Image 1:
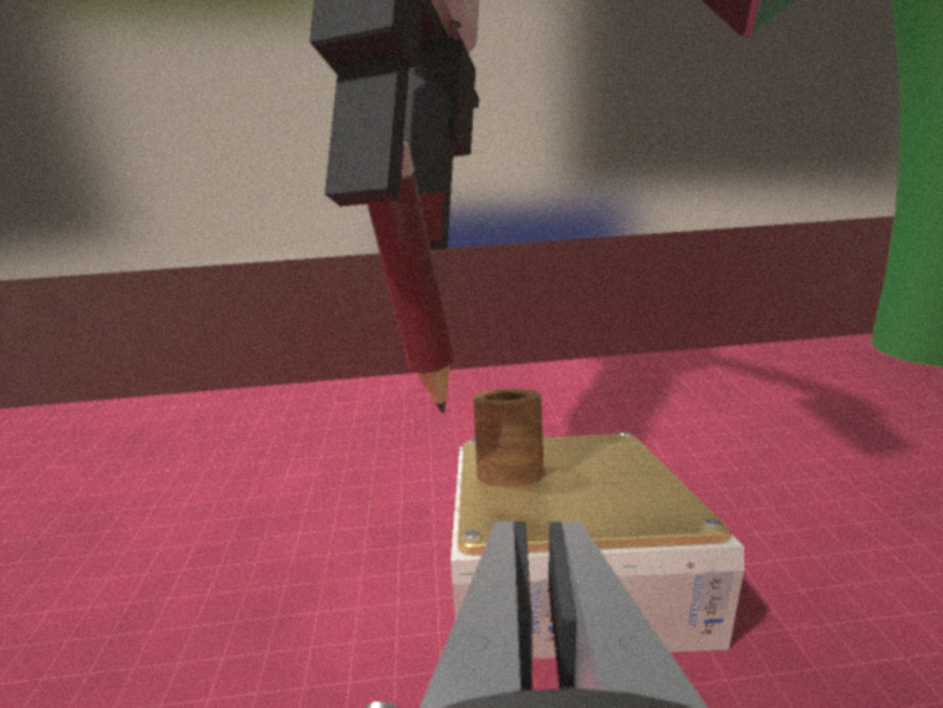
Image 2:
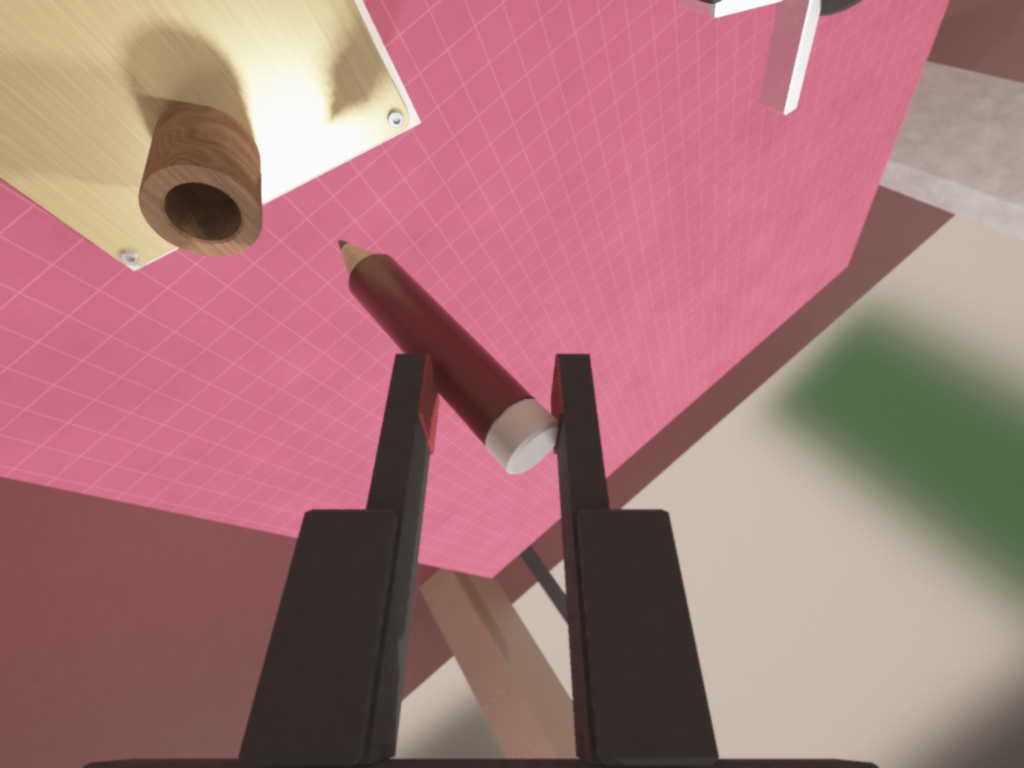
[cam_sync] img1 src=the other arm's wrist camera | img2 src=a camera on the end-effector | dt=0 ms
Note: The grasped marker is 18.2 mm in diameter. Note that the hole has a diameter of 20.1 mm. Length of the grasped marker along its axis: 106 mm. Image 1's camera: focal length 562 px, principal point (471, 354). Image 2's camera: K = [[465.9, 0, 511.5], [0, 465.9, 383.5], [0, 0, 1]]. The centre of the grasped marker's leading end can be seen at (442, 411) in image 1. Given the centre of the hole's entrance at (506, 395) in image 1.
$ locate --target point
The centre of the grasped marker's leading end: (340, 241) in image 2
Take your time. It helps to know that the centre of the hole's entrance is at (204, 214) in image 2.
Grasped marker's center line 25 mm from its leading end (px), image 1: (430, 359)
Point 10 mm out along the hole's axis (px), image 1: (506, 374)
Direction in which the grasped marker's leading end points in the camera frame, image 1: [0.17, 0.87, 0.46]
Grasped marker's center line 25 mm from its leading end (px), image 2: (375, 279)
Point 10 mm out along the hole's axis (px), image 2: (202, 233)
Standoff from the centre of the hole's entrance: 0.5 mm
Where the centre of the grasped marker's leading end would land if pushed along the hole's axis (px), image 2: (340, 241)
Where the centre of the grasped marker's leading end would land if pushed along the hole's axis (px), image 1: (442, 412)
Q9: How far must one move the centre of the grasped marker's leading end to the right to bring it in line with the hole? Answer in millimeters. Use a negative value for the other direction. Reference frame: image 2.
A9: -39.8
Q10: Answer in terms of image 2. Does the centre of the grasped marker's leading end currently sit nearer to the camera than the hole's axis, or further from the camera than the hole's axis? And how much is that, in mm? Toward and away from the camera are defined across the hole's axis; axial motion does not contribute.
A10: 5.4 mm further
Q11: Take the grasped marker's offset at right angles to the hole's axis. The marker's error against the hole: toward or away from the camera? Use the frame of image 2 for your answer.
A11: Away
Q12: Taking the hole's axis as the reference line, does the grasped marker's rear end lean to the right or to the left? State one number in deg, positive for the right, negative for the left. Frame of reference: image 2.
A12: 20
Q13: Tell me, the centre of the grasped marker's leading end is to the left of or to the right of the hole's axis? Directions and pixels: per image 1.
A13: Left
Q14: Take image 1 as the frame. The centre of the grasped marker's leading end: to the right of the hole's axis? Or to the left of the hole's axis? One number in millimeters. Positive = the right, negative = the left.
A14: -28.5
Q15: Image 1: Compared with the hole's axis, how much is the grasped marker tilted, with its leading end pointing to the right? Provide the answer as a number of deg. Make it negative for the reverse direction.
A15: 7
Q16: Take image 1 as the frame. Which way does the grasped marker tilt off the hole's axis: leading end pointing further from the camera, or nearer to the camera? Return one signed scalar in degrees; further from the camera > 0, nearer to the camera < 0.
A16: 20
